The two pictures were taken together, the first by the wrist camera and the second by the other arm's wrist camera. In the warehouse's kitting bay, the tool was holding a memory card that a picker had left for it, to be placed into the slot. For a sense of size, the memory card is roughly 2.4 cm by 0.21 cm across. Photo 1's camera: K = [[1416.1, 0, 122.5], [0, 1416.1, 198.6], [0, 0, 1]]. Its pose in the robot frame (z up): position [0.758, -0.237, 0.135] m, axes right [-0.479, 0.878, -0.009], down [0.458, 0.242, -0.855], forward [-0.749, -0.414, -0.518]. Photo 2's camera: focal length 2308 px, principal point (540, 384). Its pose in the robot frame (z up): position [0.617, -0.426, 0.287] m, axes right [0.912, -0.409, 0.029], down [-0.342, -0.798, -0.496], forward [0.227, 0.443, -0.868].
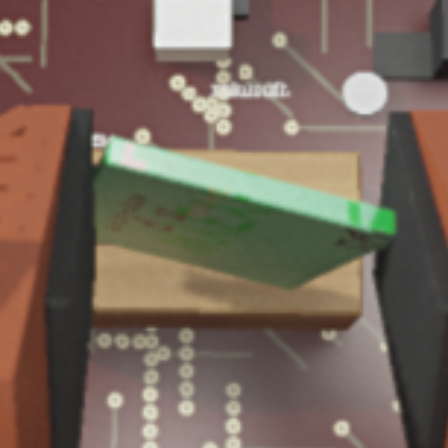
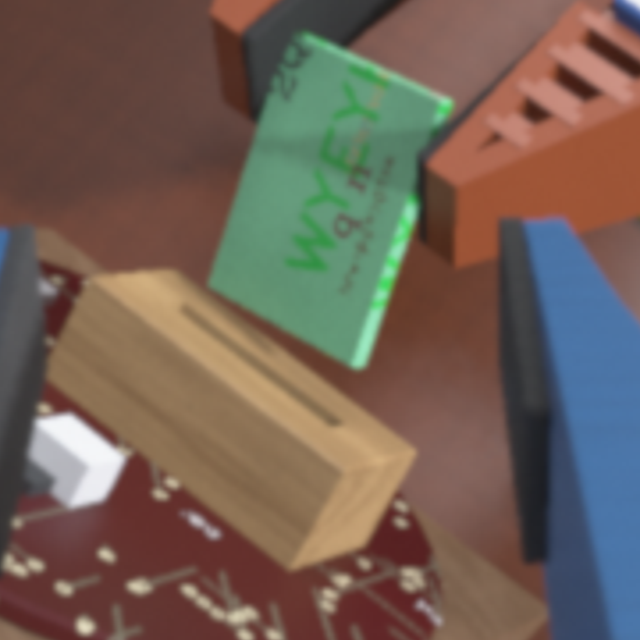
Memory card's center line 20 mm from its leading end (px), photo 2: (336, 164)
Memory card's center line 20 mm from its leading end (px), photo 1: (224, 215)

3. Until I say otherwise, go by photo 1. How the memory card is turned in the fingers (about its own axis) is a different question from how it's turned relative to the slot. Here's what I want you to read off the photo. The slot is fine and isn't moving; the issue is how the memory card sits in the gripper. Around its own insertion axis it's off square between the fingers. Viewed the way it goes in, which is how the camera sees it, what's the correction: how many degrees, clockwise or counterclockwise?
12 degrees counterclockwise

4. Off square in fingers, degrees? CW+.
+12°
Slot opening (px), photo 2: (255, 363)
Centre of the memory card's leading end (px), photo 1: (178, 252)
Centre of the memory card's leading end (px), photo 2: (283, 326)
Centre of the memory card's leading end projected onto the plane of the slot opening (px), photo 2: (266, 358)
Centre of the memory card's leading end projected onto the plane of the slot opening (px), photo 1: (177, 259)
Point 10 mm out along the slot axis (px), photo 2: (294, 290)

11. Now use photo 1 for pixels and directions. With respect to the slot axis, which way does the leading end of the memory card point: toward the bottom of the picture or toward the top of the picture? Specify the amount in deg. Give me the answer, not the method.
1 degree up

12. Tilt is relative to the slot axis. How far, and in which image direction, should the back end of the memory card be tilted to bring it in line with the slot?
11° to the left

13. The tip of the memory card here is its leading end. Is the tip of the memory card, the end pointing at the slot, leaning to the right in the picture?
No
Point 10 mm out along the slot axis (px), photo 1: (173, 209)

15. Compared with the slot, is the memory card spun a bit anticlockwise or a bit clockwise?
clockwise

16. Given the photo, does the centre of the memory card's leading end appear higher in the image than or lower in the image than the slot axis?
Lower

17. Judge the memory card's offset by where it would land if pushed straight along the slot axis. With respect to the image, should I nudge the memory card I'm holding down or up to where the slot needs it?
up
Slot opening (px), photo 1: (173, 229)
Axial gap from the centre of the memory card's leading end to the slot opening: 4.5 mm

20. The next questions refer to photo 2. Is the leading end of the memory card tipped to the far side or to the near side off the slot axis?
Near side

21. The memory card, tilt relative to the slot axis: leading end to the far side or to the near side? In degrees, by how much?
6 degrees to the near side

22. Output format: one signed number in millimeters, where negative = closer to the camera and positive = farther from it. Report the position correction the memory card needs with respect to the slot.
-3.1

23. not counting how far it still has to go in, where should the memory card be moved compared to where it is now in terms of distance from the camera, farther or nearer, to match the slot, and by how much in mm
nearer, 3.1 mm
